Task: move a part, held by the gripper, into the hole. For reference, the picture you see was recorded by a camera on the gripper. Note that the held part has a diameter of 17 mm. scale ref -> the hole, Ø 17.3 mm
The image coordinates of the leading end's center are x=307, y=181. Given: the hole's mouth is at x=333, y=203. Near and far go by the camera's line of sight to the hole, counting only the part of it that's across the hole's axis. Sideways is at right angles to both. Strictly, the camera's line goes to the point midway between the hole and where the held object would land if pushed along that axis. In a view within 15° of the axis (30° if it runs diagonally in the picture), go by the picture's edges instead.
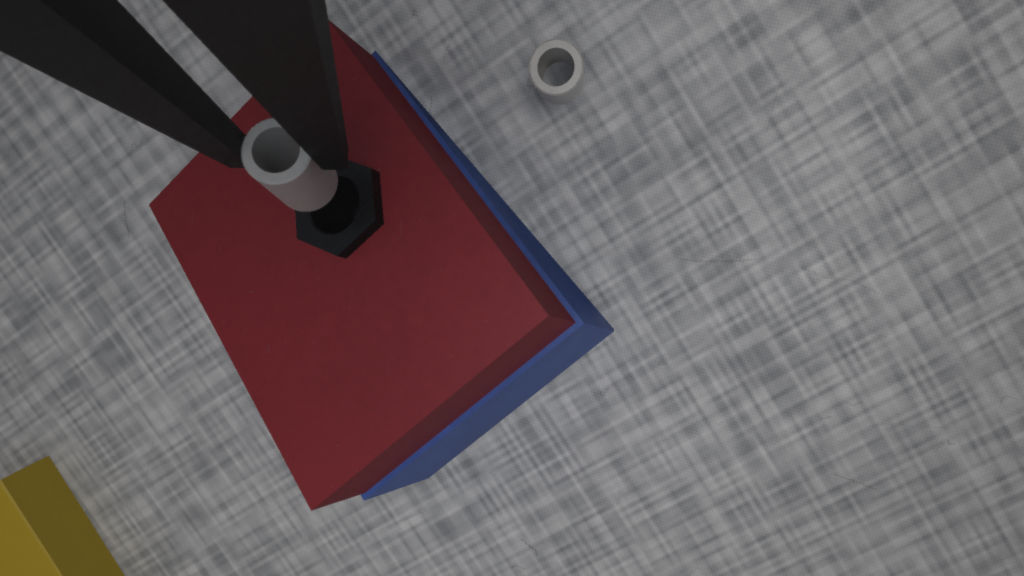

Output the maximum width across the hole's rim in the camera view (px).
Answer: 59 px
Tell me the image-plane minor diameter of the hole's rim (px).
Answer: 47 px
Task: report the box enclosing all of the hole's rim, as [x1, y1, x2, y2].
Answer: [309, 175, 358, 232]
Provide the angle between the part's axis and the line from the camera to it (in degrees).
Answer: 25°
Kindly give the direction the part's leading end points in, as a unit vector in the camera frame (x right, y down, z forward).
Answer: [-0.01, 0.16, 0.99]
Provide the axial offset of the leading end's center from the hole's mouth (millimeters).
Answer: 11.6 mm
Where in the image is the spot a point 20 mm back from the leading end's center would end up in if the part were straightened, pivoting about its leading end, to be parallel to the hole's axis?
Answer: x=253, y=159
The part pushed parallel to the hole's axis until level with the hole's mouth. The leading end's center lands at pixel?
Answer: x=332, y=192
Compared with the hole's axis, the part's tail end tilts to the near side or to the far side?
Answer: Near side
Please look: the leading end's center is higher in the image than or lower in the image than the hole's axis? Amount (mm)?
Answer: Higher, 3.0 mm
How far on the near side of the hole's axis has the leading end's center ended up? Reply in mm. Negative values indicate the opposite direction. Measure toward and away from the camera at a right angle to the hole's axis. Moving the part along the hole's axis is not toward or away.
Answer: -1.6
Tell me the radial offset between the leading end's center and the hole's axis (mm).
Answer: 3.4 mm
